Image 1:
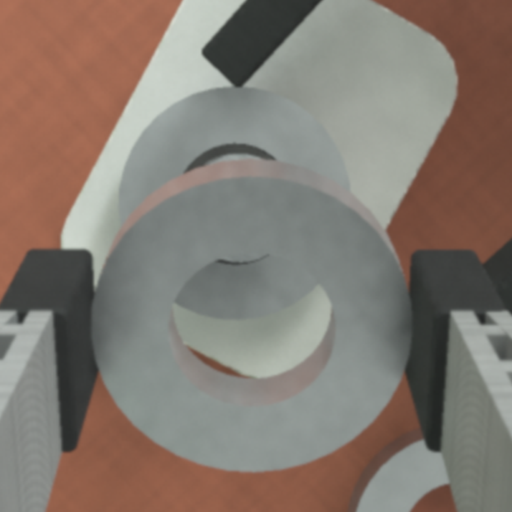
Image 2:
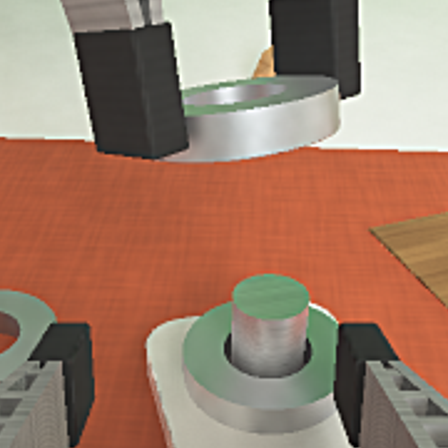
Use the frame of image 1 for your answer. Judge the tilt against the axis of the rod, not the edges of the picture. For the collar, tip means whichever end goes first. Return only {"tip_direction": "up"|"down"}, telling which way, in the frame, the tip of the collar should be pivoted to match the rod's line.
{"tip_direction": "down"}
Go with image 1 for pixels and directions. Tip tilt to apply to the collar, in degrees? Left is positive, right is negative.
+4°
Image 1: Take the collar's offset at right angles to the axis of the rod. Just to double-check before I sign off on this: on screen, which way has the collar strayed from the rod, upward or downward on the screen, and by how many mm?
Downward, 12.4 mm
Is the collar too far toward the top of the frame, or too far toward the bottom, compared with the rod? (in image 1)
Too far toward the bottom
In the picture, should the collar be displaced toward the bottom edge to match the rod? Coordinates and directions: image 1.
No
